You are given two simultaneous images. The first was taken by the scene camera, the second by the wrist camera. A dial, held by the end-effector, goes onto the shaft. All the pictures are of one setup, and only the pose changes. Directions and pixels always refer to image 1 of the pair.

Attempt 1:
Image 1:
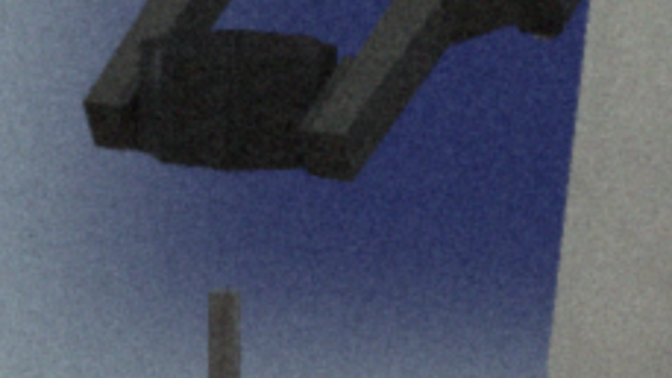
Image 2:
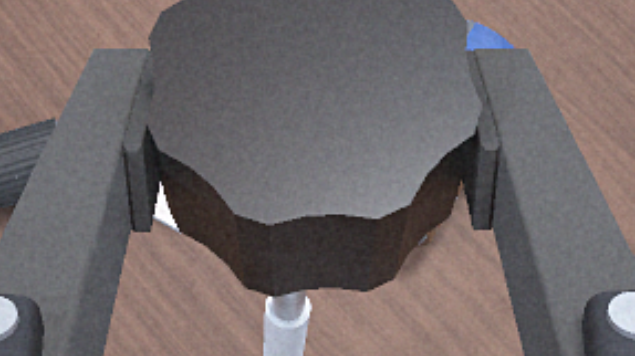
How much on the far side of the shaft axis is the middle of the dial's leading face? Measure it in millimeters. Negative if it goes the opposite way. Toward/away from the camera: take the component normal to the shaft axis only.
3.8
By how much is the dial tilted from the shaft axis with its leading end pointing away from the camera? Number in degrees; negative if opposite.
2.9
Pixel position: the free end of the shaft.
(224, 289)
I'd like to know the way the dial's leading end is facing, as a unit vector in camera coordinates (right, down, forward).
[-0.01, 0.98, 0.20]

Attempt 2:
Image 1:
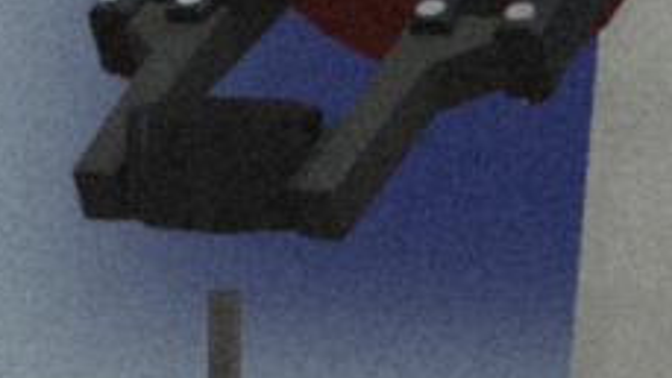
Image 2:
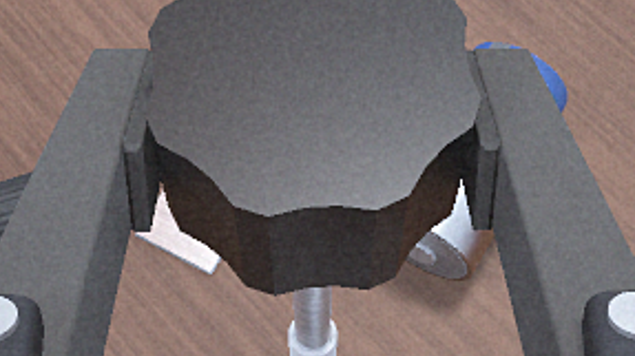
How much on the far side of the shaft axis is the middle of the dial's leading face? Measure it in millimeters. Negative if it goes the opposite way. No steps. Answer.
0.0
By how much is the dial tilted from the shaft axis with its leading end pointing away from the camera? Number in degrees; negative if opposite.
0.0
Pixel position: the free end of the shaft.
(224, 289)
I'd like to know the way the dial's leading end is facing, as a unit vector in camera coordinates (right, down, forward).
[0.01, 0.99, 0.15]
